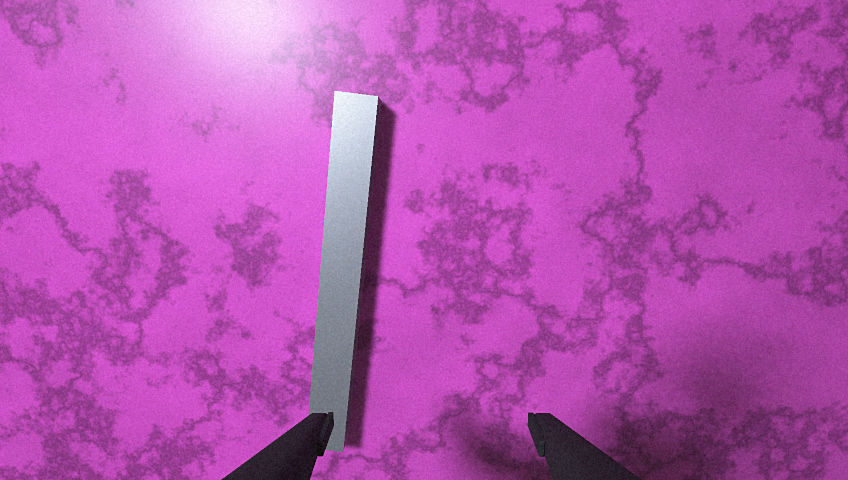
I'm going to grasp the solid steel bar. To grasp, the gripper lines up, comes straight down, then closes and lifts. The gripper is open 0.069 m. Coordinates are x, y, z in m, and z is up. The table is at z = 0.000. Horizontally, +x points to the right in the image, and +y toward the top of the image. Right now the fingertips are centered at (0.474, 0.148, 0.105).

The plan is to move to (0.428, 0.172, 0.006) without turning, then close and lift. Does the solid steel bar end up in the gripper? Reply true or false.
true

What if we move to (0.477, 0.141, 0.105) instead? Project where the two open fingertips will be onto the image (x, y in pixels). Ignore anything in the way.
(344, 436) and (536, 437)

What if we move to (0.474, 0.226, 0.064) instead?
(348, 192) and (513, 191)
